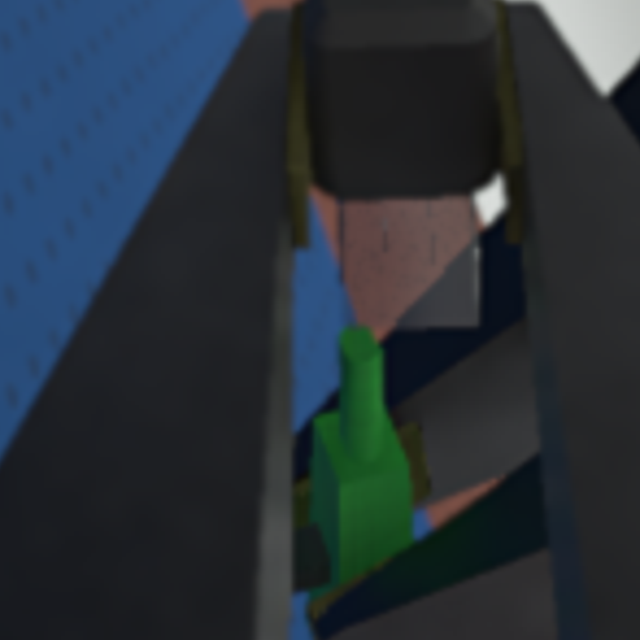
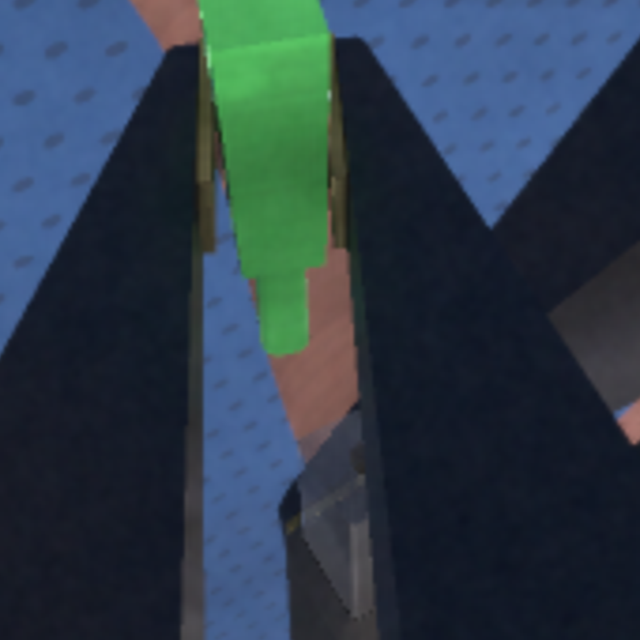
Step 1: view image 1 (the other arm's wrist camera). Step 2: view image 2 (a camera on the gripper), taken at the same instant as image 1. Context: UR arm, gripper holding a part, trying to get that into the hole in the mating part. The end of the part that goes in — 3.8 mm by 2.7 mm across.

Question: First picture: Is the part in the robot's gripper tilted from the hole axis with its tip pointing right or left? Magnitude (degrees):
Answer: Right, 1°

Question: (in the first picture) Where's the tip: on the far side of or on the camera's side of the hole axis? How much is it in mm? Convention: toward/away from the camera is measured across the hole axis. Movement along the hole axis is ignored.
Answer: Far side, 6 mm

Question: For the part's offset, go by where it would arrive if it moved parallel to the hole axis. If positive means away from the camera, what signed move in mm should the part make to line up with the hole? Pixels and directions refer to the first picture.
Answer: -6 mm

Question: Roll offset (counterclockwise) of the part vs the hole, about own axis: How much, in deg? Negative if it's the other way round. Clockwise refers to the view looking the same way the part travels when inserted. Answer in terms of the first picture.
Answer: -18

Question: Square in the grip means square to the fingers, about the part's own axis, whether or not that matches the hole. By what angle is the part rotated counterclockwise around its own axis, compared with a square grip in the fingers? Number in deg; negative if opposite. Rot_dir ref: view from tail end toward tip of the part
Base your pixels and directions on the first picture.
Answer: 8

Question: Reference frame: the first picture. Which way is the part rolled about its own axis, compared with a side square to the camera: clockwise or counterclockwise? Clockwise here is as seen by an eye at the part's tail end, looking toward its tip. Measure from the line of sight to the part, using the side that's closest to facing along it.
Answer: Clockwise
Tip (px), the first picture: (359, 342)
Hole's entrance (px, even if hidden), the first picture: (409, 270)
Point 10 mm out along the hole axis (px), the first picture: (413, 388)
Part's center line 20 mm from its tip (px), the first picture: (363, 554)
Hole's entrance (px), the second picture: (376, 455)
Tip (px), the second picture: (285, 341)
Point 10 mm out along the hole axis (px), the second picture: (373, 359)
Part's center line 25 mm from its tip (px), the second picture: (265, 70)
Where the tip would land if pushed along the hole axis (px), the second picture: (291, 450)
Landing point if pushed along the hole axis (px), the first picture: (352, 211)
